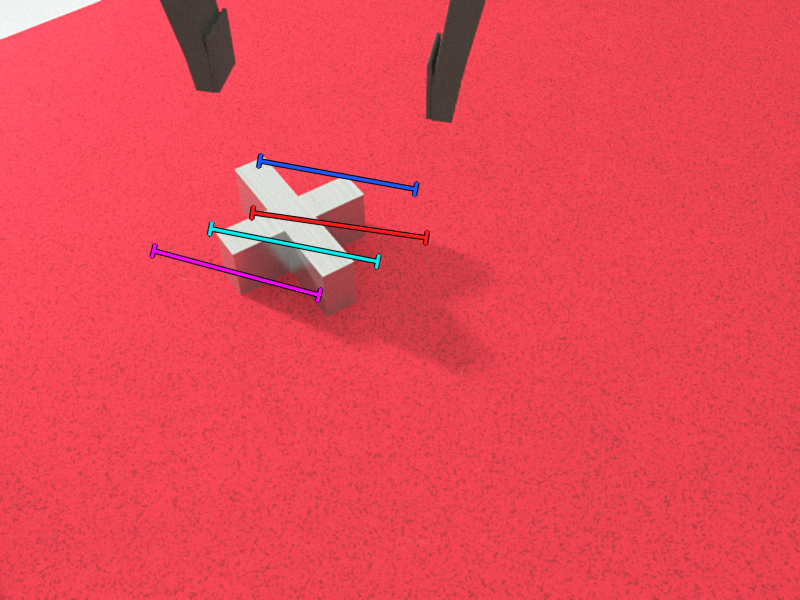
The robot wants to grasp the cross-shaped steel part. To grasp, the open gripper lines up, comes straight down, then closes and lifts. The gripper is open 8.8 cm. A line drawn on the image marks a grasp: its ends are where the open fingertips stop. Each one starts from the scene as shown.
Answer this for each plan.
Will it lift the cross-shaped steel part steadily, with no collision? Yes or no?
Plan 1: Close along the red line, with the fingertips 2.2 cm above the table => No
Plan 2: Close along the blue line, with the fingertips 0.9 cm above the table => No
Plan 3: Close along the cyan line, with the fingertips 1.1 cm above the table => Yes
